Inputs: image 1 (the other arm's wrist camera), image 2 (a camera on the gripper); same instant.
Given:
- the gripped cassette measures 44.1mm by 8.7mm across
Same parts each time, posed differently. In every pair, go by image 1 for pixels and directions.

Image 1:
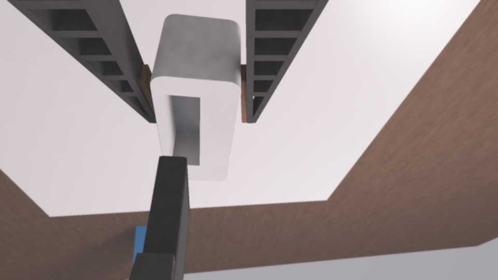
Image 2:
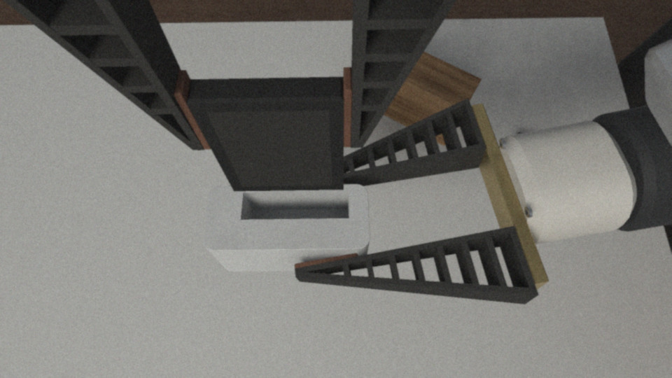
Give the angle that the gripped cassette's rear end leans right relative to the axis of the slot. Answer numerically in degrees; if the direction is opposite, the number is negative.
0

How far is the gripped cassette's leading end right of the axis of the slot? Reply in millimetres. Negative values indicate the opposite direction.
0.0

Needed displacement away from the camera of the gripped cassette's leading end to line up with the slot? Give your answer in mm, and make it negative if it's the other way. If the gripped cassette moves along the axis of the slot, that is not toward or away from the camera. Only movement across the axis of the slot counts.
0.0

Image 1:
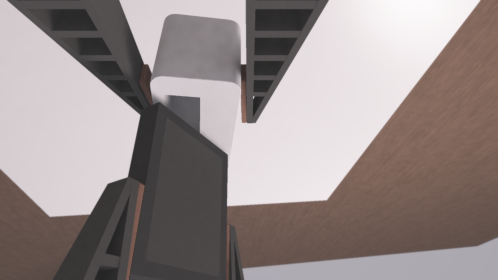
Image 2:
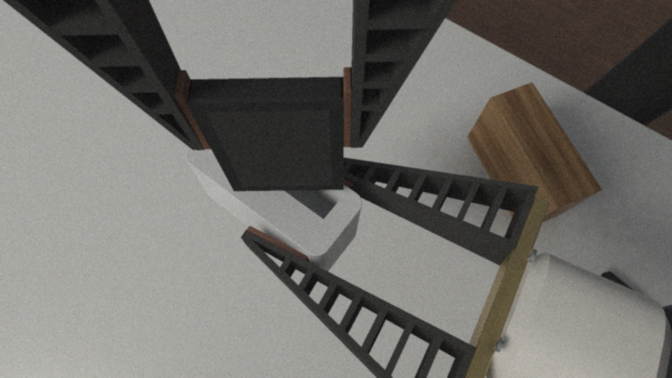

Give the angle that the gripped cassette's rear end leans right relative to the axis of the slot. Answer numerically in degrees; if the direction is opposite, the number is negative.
1

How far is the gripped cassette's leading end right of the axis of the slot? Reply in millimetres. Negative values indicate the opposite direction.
2.4

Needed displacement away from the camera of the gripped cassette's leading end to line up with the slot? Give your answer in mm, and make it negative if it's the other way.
4.0
